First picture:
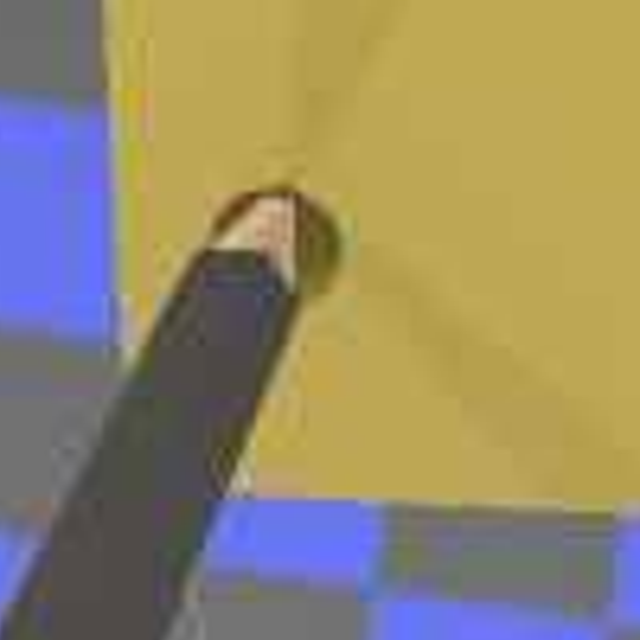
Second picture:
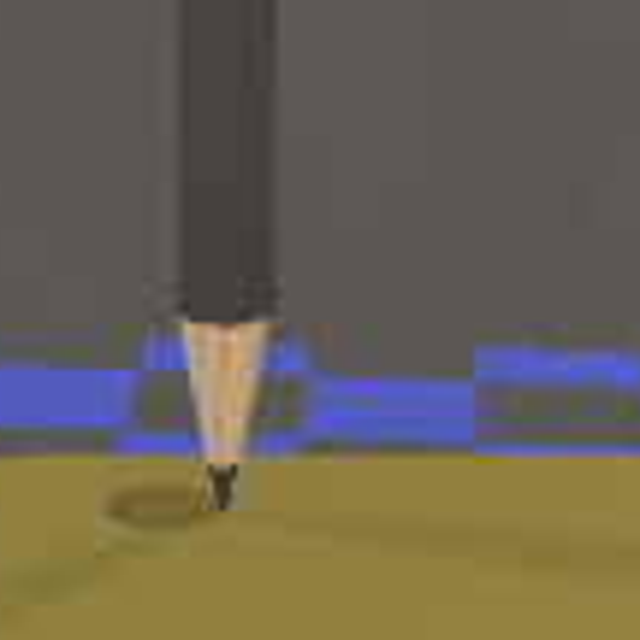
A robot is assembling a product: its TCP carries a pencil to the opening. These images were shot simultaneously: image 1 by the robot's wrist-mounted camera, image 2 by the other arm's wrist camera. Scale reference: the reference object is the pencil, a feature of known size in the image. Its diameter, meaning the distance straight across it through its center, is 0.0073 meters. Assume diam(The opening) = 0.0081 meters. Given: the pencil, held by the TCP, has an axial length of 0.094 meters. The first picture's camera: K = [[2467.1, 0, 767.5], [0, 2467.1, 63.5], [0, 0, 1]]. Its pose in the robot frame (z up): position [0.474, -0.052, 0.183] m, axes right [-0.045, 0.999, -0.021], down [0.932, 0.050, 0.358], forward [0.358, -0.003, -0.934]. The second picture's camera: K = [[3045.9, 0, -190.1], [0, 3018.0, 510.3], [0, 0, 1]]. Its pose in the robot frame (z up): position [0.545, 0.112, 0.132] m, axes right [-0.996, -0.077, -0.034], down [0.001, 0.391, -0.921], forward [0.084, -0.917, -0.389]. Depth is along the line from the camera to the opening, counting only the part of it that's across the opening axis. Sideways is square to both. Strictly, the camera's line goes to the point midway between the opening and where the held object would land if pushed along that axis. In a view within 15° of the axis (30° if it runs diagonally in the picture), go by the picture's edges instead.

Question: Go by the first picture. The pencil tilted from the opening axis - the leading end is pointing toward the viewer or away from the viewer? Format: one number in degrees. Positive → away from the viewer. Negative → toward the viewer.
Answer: -1
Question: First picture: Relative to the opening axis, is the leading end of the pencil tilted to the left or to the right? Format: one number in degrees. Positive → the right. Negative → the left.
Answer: -1
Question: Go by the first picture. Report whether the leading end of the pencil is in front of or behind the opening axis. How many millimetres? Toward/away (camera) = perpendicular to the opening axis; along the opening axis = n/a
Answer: In front, 4 mm
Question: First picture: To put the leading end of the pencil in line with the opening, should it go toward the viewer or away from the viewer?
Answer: Away
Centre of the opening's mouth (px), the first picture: (276, 248)
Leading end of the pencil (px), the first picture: (287, 187)
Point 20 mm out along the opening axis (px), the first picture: (197, 412)
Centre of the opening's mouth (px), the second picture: (162, 506)
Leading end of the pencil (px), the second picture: (223, 509)
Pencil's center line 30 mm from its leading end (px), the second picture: (225, 85)
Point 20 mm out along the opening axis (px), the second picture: (165, 230)
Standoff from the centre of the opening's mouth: 0 mm
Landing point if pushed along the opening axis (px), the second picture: (223, 511)
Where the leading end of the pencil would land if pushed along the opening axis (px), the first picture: (287, 186)
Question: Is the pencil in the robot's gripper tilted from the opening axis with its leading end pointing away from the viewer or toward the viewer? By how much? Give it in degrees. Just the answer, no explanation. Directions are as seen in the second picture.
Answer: 0°
